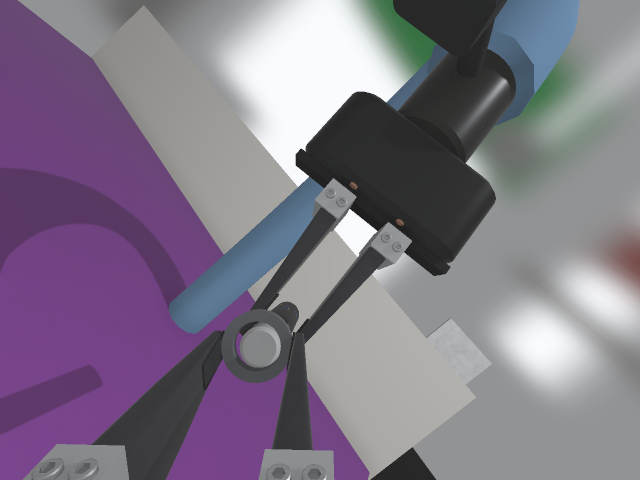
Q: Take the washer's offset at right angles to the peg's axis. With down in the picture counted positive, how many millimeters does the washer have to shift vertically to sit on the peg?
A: 4 mm

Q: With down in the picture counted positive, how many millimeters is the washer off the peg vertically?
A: -4 mm

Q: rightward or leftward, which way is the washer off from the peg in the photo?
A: rightward

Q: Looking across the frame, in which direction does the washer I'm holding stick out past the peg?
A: To the right.

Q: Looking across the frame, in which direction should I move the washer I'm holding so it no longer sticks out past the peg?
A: To the left.
